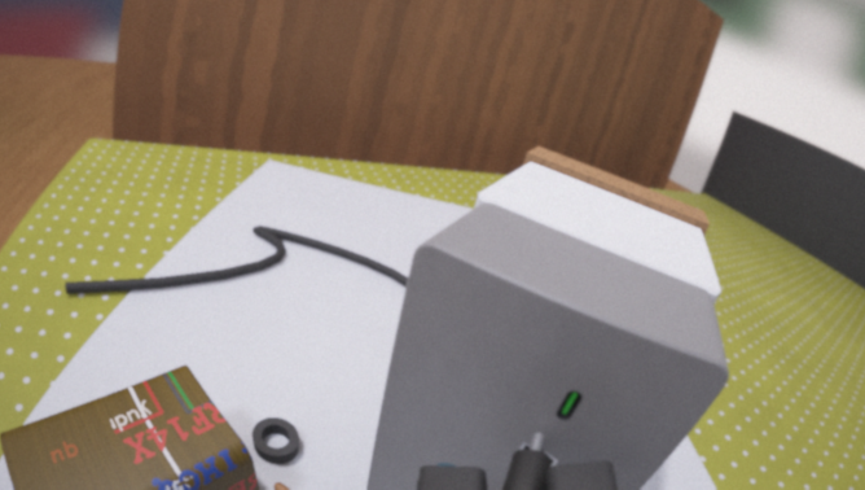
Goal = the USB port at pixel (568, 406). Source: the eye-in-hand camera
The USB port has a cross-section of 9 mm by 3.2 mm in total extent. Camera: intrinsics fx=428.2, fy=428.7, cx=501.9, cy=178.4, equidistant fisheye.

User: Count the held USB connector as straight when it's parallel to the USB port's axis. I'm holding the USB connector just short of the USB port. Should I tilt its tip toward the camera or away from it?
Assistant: Away from the camera.

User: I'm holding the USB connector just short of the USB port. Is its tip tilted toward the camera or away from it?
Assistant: Toward the camera.

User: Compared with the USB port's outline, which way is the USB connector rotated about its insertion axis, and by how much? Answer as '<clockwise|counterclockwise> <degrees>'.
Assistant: counterclockwise 19

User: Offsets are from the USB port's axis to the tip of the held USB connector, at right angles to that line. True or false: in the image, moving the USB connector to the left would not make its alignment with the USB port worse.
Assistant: False

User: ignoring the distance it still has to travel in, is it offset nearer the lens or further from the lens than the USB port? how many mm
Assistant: further from the lens, 13.5 mm

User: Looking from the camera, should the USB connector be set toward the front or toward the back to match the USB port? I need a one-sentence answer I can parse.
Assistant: It should be set toward the front.

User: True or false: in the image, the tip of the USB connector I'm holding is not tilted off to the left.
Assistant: False
